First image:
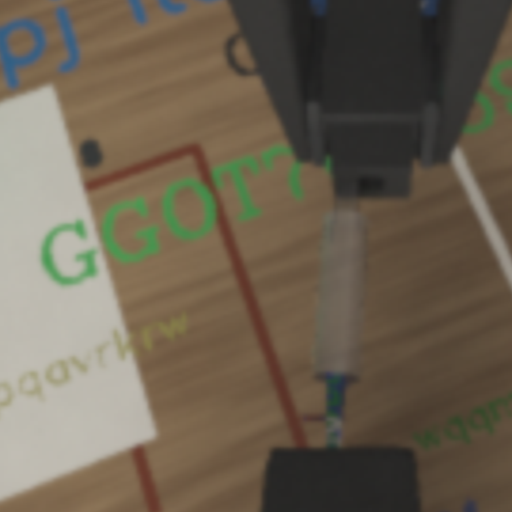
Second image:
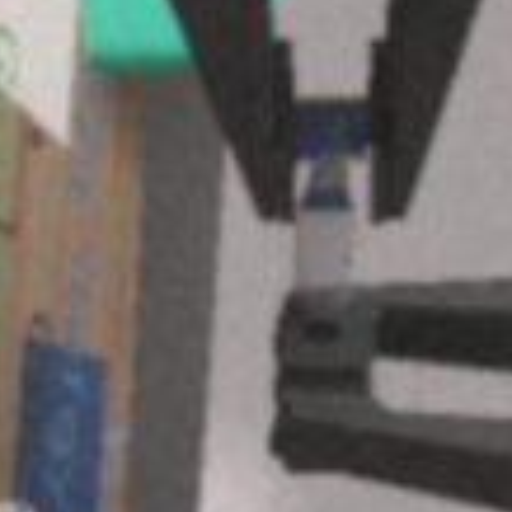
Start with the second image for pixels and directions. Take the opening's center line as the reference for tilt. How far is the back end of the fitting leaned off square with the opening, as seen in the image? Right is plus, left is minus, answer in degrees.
4°
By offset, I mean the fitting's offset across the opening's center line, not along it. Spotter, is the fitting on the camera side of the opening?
No
